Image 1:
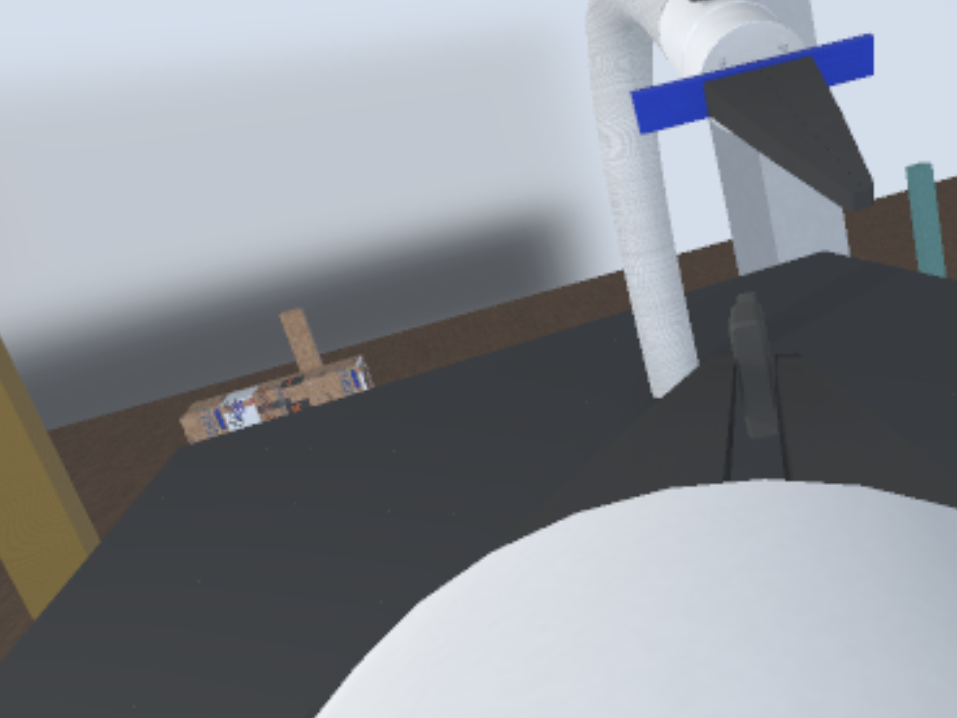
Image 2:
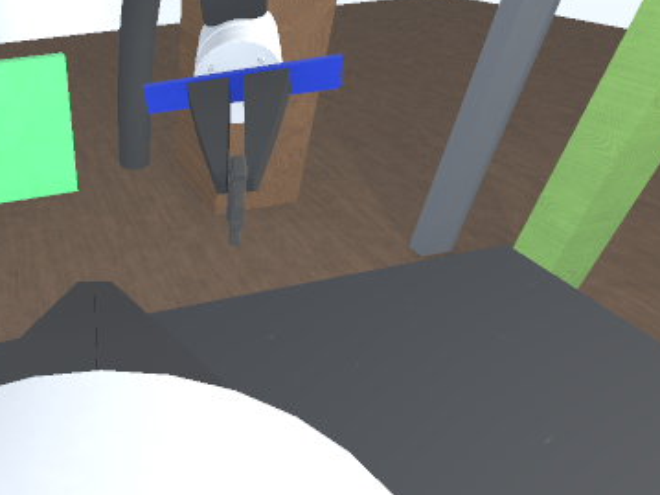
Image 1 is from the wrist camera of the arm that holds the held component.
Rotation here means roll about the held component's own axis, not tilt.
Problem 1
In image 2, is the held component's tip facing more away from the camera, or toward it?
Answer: toward
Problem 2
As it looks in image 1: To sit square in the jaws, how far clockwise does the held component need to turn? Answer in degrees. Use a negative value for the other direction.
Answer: 9
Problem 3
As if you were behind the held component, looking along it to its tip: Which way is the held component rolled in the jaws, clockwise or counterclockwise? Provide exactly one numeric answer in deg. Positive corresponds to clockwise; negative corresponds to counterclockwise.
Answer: -9
